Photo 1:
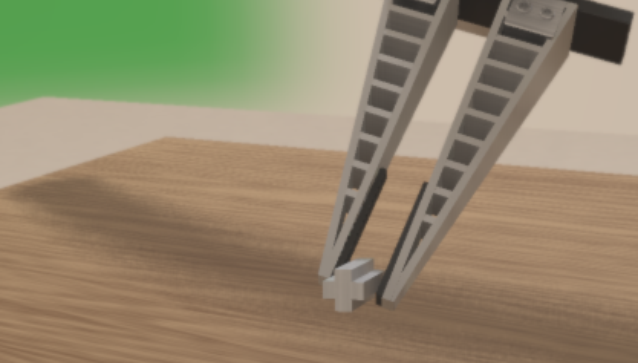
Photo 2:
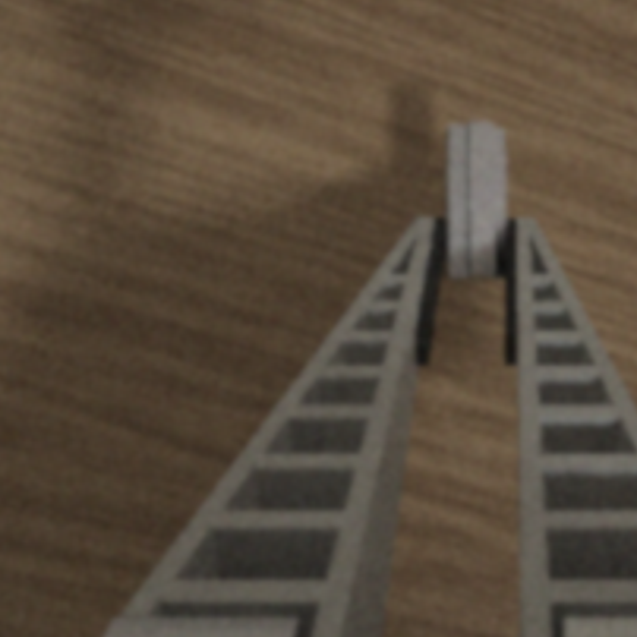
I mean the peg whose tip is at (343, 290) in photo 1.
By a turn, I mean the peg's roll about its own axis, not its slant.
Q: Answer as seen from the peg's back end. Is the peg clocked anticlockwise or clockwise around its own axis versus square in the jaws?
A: Clockwise
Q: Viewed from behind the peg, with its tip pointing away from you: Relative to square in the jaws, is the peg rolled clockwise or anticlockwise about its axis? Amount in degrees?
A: Clockwise, 17°
